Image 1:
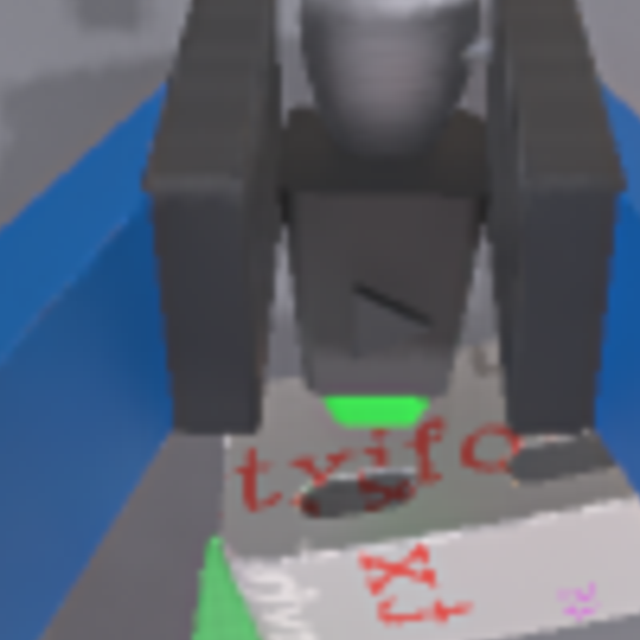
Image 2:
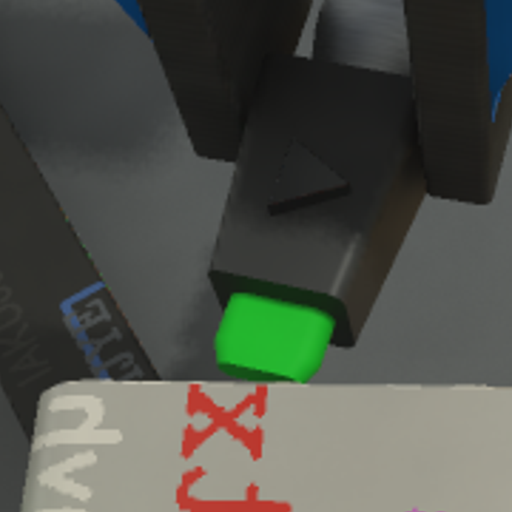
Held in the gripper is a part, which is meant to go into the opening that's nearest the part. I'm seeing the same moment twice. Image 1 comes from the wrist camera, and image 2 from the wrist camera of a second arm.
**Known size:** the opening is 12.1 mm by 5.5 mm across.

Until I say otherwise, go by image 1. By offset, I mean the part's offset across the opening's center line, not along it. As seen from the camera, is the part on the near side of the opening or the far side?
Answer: far
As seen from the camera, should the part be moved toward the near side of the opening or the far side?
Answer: near
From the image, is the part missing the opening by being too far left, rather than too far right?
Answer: No
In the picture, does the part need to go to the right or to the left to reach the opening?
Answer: It needs to go to the left.
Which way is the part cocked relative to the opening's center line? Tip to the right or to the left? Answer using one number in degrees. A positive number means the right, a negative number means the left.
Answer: -13
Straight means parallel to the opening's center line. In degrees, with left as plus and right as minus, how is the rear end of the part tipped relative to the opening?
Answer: -13°
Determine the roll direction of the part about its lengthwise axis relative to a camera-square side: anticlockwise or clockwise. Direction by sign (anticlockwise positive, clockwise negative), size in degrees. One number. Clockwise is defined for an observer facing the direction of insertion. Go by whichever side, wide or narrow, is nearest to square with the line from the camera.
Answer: +1
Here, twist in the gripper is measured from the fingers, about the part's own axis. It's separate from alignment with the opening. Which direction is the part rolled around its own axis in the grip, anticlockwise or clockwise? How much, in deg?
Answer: 0 degrees
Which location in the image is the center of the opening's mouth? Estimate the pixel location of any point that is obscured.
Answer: (357, 492)
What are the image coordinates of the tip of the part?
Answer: (375, 415)
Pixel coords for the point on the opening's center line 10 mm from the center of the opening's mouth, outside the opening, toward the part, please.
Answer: (335, 423)
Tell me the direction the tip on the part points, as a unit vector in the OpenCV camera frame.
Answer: [-0.03, 0.90, 0.43]
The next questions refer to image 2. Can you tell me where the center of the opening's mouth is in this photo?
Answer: (210, 416)
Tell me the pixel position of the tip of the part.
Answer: (259, 376)
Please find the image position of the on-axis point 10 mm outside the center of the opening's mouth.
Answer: (221, 318)
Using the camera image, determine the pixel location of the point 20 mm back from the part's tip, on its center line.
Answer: (321, 202)
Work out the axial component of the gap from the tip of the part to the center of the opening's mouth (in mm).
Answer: 6.1
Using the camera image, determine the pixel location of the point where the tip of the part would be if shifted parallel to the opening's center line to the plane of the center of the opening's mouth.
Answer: (253, 436)
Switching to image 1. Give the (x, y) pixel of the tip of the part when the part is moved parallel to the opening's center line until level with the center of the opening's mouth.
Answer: (387, 457)
